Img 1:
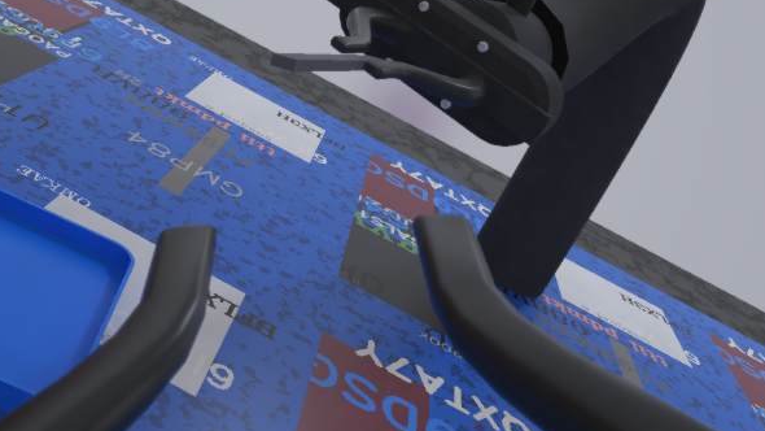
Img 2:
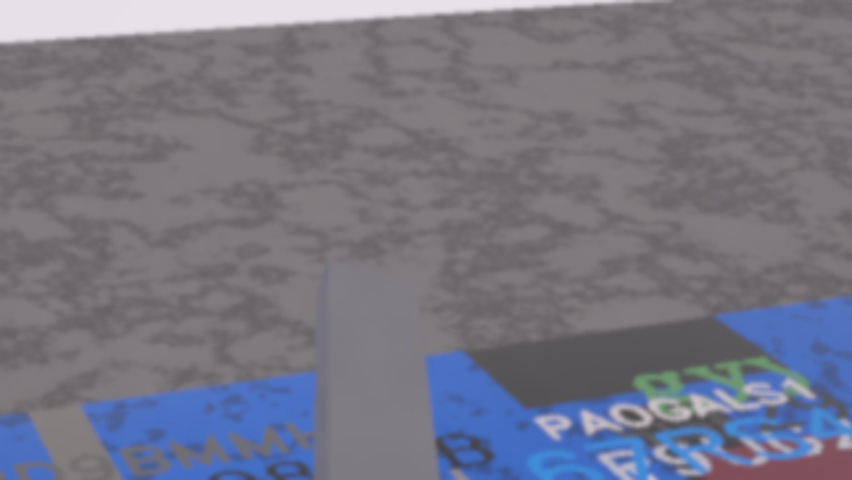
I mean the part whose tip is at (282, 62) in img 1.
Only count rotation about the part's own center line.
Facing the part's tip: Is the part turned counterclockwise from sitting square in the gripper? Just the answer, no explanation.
yes

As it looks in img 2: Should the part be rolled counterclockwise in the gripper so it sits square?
yes

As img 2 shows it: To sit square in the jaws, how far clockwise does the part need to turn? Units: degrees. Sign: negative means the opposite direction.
-20
